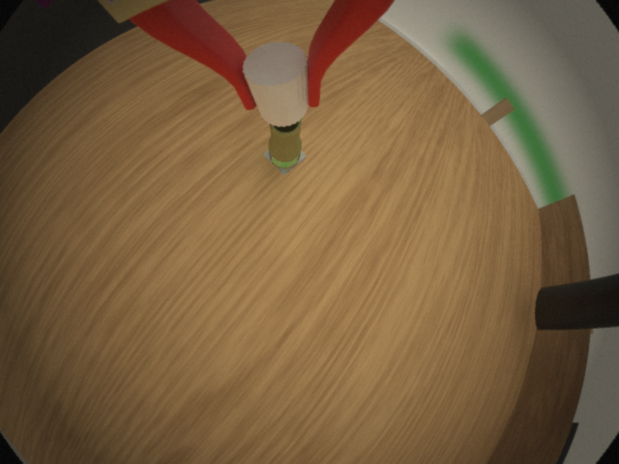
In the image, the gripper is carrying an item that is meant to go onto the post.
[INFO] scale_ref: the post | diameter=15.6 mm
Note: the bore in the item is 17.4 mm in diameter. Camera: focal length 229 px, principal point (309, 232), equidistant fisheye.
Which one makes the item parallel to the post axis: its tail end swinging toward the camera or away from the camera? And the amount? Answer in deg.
Away, 1°
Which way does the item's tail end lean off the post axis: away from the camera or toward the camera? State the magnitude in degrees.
Toward, 1°
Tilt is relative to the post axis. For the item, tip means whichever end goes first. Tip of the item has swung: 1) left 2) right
2
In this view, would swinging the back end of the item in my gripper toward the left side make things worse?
Yes
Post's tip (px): (285, 120)
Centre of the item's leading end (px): (283, 105)
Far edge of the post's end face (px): (285, 107)
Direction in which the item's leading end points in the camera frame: [0.00, 0.00, 1.00]
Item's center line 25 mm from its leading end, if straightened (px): (284, 68)
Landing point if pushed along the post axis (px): (283, 118)
